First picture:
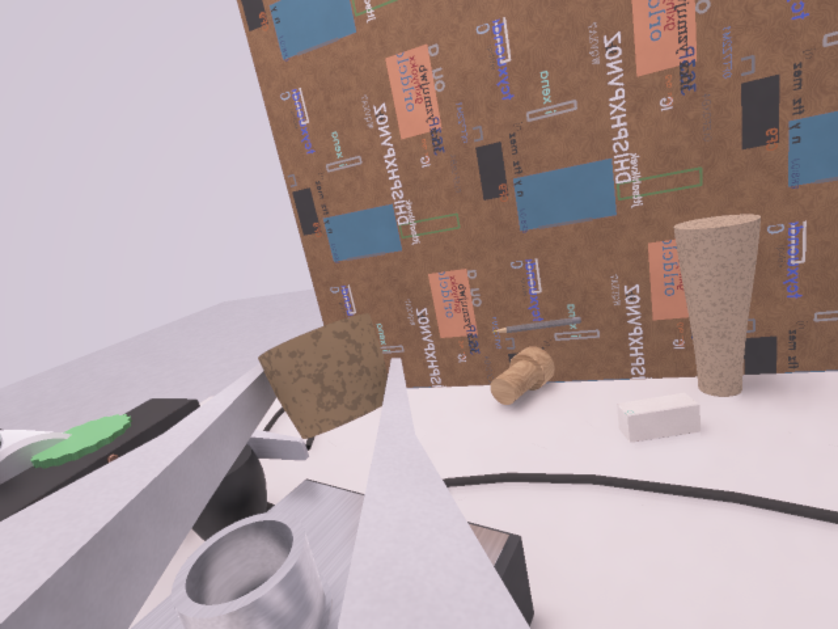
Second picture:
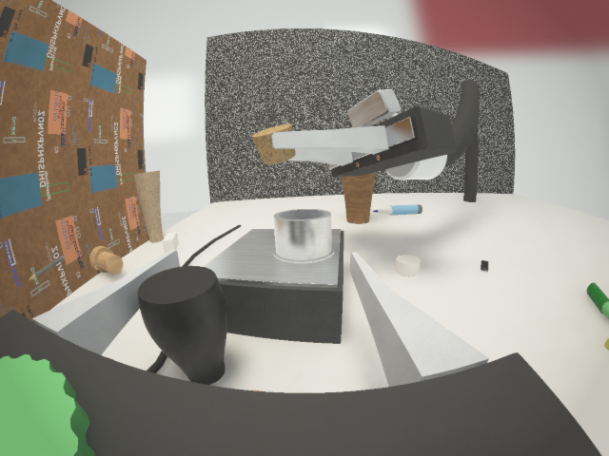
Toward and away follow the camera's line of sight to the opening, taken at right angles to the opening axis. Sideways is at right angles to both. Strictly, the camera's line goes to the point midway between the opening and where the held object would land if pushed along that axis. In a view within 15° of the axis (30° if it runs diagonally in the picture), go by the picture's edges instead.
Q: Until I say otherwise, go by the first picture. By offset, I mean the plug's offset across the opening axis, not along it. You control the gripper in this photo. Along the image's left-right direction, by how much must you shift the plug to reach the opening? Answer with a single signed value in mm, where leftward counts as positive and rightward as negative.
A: +39.7 mm
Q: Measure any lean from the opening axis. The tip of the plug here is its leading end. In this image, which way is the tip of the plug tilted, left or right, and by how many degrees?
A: Right, 3 degrees
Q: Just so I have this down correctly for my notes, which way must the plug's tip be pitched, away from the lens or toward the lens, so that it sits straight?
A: Away
